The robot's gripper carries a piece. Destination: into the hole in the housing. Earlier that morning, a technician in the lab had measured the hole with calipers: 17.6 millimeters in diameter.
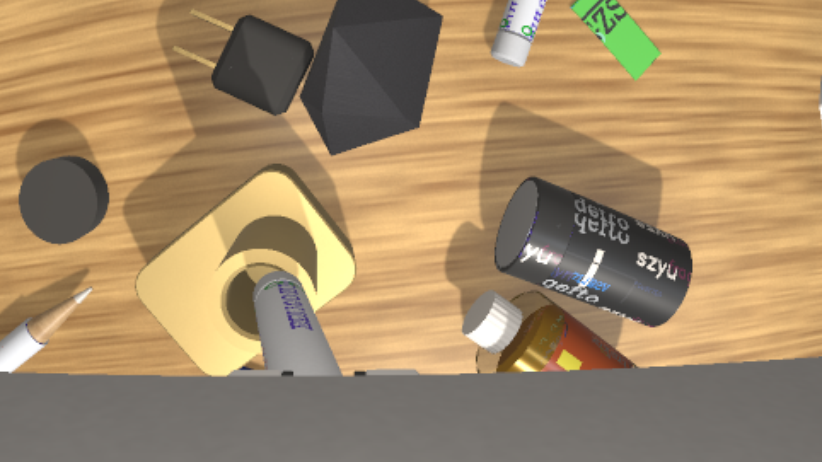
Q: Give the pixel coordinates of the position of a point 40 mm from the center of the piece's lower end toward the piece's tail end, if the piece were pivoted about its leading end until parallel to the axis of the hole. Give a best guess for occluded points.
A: (264, 357)
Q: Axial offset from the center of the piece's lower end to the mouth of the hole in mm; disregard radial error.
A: 4.3 mm
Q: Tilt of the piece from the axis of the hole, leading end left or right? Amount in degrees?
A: left, 8°
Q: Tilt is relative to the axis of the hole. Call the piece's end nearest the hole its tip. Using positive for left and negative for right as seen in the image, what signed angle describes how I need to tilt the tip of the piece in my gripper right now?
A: -8°
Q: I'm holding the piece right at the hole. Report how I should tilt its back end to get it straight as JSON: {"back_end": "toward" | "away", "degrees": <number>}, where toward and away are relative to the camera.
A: {"back_end": "away", "degrees": 2}
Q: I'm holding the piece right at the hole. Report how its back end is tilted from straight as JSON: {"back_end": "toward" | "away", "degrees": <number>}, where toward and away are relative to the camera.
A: {"back_end": "toward", "degrees": 2}
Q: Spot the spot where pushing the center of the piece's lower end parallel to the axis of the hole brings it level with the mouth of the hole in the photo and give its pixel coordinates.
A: (279, 289)
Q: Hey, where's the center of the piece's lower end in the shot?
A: (278, 294)
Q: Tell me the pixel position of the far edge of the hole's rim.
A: (252, 335)
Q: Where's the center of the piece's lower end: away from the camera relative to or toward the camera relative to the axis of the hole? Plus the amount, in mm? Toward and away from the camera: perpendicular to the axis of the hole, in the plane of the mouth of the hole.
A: toward, 4.3 mm
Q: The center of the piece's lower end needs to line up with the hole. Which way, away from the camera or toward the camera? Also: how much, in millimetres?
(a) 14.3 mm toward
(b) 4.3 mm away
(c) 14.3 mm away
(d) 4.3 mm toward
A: b
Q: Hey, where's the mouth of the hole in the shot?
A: (261, 302)
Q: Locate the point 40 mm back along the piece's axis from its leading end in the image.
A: (297, 356)
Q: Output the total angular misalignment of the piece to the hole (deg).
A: 8°
